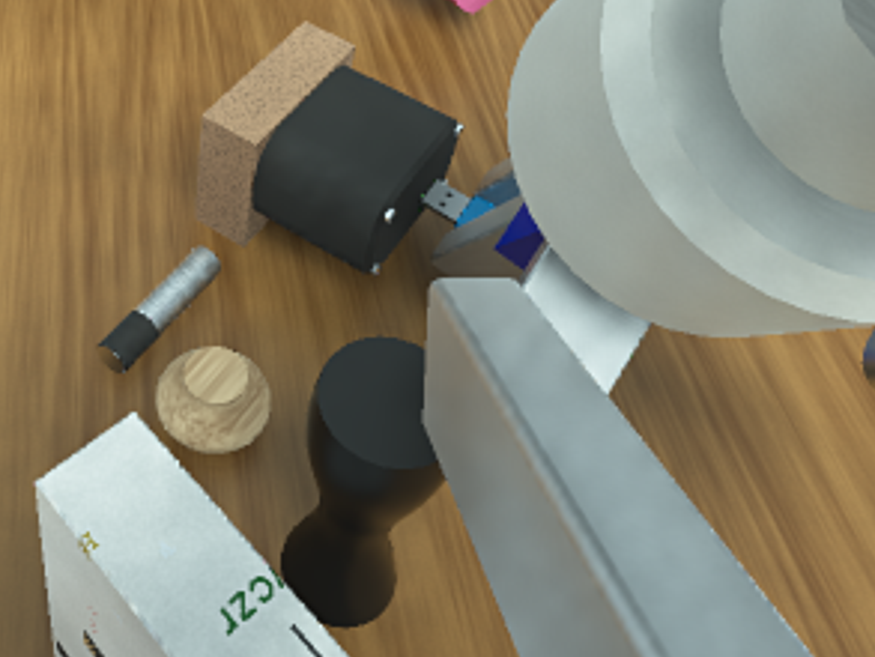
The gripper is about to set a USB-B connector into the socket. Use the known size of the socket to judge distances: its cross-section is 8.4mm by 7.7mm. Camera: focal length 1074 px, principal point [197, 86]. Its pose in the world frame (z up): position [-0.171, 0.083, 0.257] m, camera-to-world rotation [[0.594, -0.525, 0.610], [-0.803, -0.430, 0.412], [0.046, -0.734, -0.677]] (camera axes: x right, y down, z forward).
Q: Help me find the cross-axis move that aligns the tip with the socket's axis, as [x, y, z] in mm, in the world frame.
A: [-1.2, 0.0, -0.7]

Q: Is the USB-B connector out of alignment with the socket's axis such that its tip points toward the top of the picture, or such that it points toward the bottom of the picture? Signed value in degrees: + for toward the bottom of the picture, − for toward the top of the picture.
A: -3.2

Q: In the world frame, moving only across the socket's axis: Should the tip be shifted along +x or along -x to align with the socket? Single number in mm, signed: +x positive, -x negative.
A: -1

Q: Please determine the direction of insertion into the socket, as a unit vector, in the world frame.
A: [0.00, 1.00, 0.00]

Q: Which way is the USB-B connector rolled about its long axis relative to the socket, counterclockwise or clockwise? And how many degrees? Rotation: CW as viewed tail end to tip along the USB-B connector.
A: Unclear from this view: somewhere between 3.0° counterclockwise and 55.0° counterclockwise. A closer look or another angle would help.

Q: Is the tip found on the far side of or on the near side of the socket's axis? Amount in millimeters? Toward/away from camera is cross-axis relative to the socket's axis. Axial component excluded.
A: Hard to tell from this view: probably between 9 mm to the near side and 10 mm to the far side. I'd look again from closer, or from another side.

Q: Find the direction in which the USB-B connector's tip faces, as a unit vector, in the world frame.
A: [0.08, 1.00, 0.00]
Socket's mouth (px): [425, 197]
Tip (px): [429, 193]
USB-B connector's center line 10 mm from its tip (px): [458, 211]
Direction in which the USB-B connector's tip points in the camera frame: [-0.76, -0.47, 0.46]
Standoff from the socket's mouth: 1 mm
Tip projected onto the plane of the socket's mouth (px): [428, 193]
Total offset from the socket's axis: 1 mm
